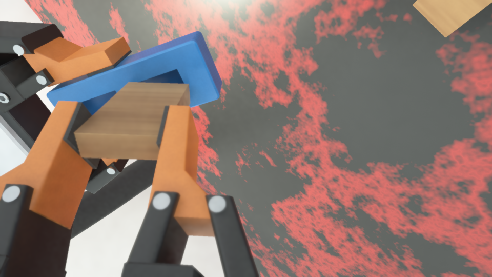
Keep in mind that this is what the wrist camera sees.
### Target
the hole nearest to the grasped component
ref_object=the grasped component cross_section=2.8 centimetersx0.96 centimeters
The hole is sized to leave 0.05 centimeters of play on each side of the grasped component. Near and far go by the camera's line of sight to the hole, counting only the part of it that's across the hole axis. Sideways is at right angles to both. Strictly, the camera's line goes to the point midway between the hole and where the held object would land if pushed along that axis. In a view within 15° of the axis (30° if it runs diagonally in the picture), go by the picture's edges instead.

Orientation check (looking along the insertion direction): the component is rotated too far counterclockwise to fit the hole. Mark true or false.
False
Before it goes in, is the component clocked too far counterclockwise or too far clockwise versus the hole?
clockwise
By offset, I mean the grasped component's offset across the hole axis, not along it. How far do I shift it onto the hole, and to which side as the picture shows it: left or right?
3.1 mm to the left
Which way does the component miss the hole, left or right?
right
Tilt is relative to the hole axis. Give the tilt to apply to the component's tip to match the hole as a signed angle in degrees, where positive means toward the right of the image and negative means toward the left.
-3°
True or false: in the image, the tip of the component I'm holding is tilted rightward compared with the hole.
True
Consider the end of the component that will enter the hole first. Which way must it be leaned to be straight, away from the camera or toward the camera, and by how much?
Toward the camera, 3°
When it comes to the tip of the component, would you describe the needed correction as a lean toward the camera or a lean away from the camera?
Toward
